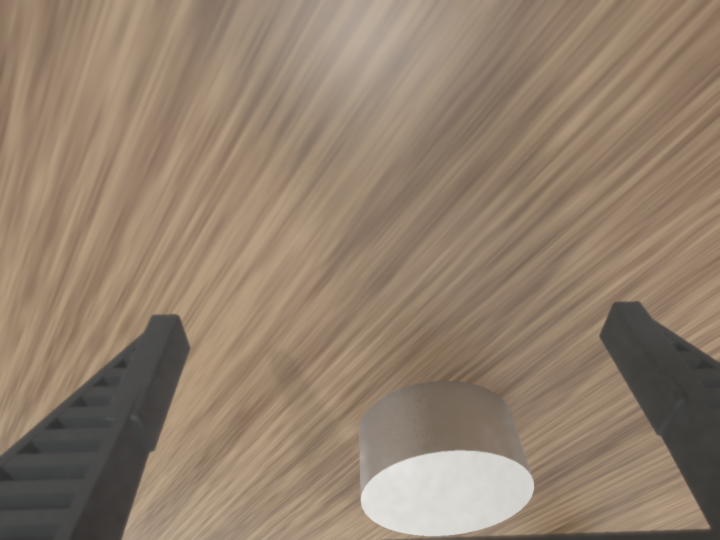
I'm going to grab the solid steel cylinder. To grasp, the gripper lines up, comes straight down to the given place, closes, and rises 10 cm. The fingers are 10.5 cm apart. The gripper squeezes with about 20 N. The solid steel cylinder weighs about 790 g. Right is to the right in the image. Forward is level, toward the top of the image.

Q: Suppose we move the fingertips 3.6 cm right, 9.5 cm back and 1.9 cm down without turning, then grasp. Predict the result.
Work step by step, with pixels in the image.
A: Open fingertips: [340, 460] and [596, 452]
Their height above the table: 1.4 cm
Way in: clear.
The fingers overlap it by 1.6 cm from their tips.
Width at the pads: 6.5 cm
Once gripped, the pads press on it head-on.
Weight: about 790 g
Center of mass: [440, 461], 0.2 cm horizontally from the middle of where it's gripped
The pads can hold that.
Answer: It's held firmly, and lifts cleanly.

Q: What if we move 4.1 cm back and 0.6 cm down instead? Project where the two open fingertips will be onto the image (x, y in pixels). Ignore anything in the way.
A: [220, 411] and [554, 401]

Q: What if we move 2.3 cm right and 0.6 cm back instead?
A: [279, 346] and [683, 334]

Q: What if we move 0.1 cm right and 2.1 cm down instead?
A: [208, 279] and [575, 269]
